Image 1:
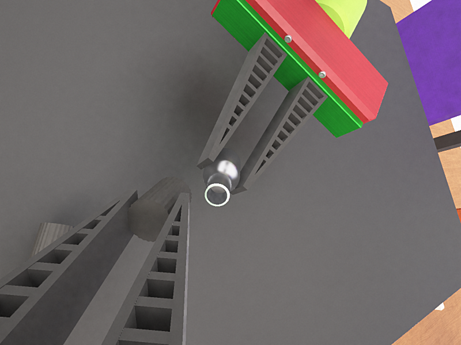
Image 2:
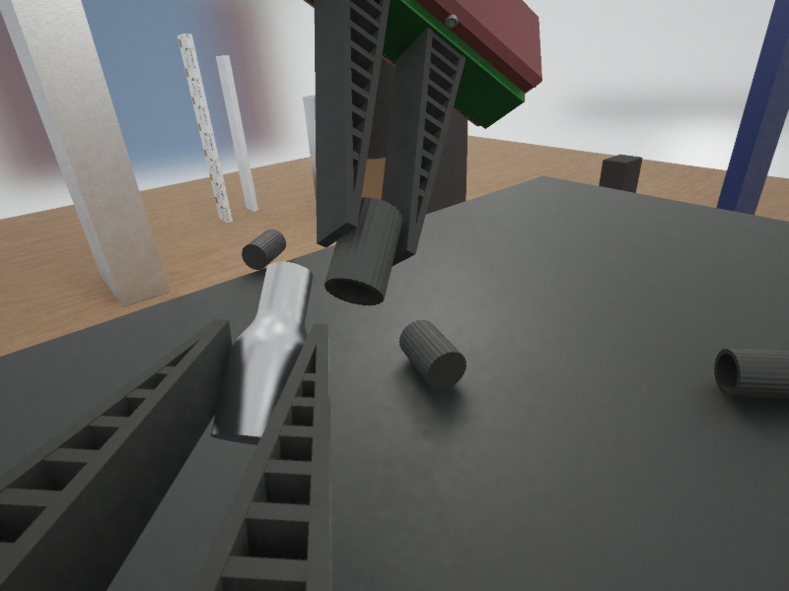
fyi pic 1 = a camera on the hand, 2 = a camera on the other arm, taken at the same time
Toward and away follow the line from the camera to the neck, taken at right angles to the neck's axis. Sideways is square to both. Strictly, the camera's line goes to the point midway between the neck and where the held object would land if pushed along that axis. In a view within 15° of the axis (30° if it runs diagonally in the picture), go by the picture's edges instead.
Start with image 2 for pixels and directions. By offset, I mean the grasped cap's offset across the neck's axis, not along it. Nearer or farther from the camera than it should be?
farther

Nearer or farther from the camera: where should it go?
nearer

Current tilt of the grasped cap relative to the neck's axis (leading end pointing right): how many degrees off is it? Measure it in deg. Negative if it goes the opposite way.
-6.7
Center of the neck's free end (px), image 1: (216, 195)
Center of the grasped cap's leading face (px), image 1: (173, 194)
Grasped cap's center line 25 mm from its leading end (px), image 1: (151, 217)
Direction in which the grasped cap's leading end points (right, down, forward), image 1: [0.15, -0.29, 0.94]
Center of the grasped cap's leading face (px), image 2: (354, 292)
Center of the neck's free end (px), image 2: (290, 271)
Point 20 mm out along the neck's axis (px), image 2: (302, 209)
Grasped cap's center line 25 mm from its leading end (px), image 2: (372, 222)
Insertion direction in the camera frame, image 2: [-0.08, 0.91, -0.40]
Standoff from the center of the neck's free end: 1.2 mm
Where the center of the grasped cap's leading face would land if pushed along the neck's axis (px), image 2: (353, 296)
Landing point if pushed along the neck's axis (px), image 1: (174, 193)
